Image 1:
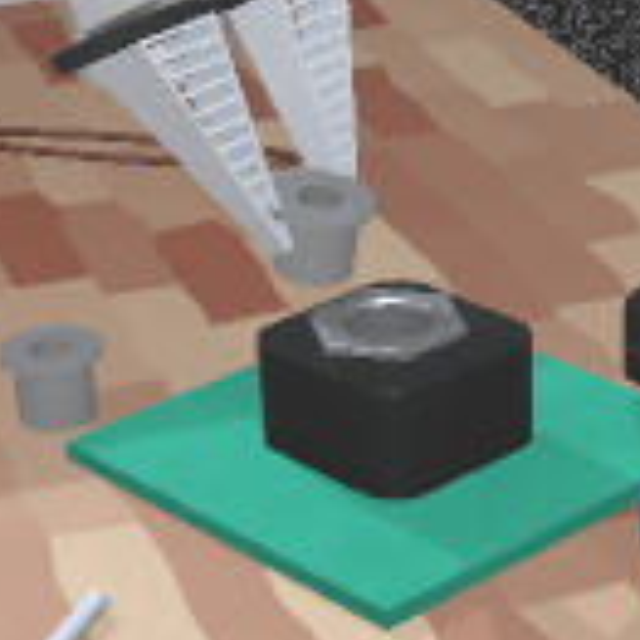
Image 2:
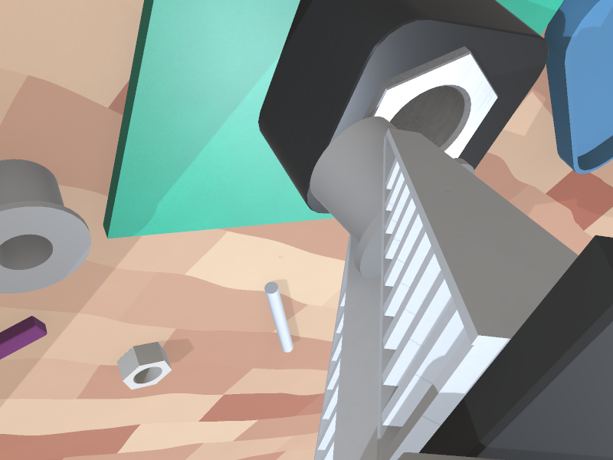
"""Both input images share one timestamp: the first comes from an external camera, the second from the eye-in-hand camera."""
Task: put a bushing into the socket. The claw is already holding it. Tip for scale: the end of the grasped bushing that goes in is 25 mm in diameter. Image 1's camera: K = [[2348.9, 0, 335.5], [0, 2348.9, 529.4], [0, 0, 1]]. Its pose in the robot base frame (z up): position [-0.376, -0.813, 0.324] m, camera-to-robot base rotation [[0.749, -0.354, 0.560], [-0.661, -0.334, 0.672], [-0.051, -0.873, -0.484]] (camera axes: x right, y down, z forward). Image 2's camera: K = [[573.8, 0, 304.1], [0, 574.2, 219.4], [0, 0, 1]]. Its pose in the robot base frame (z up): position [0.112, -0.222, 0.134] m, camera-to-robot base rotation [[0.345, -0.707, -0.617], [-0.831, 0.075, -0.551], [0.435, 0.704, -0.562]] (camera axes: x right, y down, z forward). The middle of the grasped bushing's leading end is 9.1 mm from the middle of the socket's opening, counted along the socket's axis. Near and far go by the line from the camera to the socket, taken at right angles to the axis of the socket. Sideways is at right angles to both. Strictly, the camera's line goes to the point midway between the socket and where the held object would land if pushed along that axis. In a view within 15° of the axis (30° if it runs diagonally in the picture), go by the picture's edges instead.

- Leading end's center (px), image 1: [312, 265]
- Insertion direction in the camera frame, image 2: [-0.44, -0.70, 0.56]

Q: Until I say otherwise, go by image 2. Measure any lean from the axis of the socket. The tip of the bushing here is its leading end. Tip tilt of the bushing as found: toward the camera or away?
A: As found, the tip is tilted 9° toward the camera.

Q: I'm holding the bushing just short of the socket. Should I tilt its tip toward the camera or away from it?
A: Away from the camera.
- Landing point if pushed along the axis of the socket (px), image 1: [314, 293]

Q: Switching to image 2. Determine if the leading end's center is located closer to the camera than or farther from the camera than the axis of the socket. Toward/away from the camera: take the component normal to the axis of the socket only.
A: Closer

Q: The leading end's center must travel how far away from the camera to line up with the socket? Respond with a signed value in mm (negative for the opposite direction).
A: 23.7
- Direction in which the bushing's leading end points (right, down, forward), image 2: [-0.60, -0.66, 0.45]

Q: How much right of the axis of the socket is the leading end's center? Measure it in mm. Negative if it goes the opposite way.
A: -18.9

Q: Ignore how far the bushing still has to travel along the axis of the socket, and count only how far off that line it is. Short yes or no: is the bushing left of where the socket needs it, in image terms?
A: Yes
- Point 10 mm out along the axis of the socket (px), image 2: [446, 153]
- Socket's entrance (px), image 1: [387, 318]
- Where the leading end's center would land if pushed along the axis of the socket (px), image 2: [333, 136]
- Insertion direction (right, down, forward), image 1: [0.05, 0.87, 0.48]
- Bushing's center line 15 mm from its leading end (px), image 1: [317, 221]
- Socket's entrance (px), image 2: [425, 130]

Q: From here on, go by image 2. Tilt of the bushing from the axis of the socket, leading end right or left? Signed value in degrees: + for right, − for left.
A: -8

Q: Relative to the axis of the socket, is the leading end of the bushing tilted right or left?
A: Left
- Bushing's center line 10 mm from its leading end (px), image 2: [379, 186]
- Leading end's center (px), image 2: [351, 159]
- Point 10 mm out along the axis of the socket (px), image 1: [385, 287]
